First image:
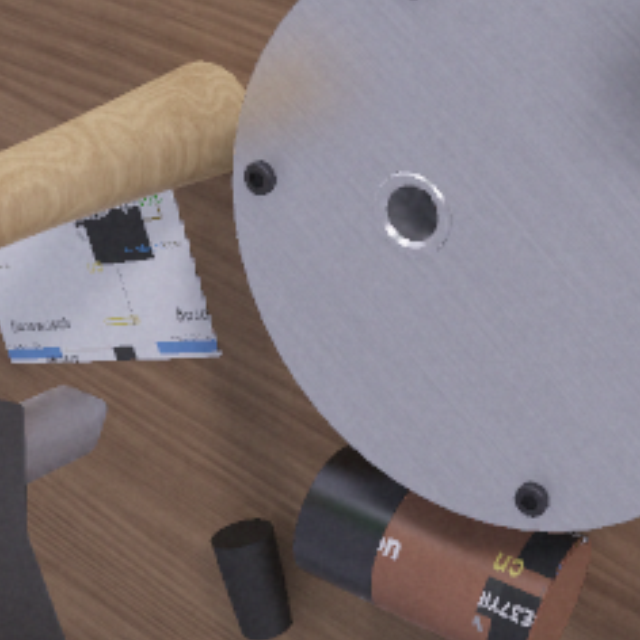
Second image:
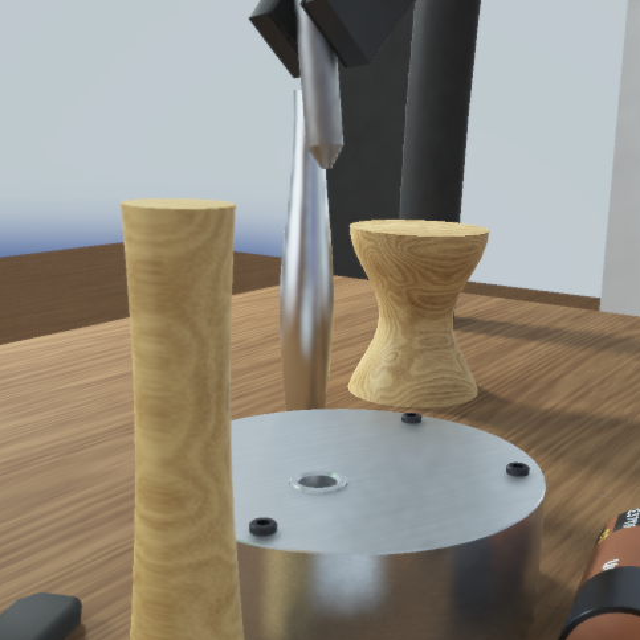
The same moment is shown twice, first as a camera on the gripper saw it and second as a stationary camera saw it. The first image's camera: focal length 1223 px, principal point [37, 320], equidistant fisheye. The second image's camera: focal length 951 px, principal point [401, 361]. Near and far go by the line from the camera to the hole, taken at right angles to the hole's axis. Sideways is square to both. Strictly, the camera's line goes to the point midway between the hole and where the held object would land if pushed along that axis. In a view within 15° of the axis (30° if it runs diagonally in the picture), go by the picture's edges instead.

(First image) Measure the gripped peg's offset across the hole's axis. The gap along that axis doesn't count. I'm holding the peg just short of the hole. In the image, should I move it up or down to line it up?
up
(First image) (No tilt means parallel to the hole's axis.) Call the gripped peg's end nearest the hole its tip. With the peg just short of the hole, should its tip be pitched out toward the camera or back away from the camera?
Out toward the camera
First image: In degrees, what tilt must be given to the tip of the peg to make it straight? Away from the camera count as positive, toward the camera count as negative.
-6.3°
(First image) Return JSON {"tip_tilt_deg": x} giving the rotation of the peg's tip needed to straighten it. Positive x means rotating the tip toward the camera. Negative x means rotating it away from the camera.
{"tip_tilt_deg": 6.3}
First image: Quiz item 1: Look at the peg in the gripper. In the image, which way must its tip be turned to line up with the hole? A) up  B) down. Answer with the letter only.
A
